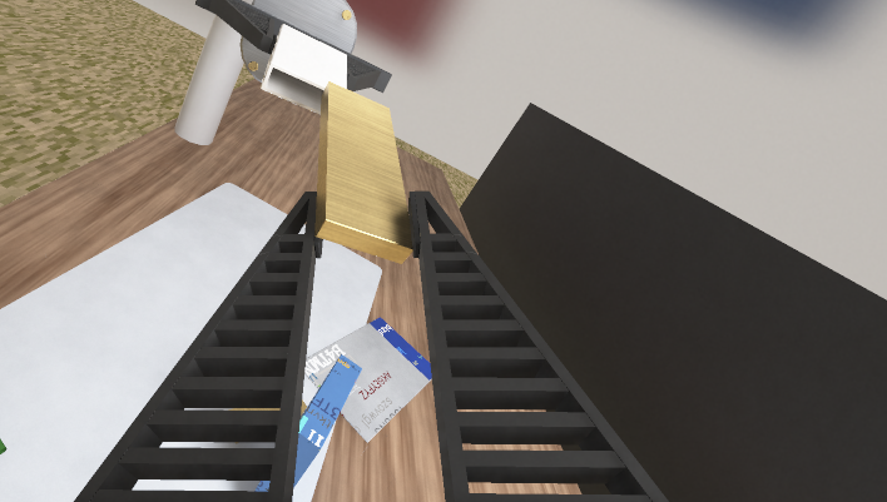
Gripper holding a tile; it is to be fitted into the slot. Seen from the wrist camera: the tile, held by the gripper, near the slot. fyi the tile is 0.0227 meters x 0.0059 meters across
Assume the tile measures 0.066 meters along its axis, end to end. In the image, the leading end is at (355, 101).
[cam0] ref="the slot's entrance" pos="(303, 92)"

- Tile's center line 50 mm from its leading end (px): (362, 198)
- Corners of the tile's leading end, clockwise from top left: (328, 80), (389, 107), (381, 121), (321, 95)
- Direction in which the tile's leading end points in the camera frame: [-0.03, -0.68, 0.74]
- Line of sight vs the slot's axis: 29°
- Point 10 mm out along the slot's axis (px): (300, 107)
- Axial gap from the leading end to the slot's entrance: 5.2 mm
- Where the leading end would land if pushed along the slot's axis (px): (355, 94)
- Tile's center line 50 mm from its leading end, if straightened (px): (356, 201)

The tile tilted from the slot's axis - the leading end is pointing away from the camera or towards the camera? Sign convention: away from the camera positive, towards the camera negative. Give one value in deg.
1

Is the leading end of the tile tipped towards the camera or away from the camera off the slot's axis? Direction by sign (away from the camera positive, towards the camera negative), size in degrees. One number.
1

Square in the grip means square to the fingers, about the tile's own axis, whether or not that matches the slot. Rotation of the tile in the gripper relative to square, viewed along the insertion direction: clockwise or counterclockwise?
Clockwise

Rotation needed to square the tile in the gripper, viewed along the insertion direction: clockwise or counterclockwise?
Counterclockwise

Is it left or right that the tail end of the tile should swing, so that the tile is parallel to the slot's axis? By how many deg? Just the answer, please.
Left, 2°

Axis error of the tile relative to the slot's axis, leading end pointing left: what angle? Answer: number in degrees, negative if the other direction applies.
2

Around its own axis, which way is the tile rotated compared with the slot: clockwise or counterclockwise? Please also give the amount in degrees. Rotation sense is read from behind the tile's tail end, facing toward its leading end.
0°
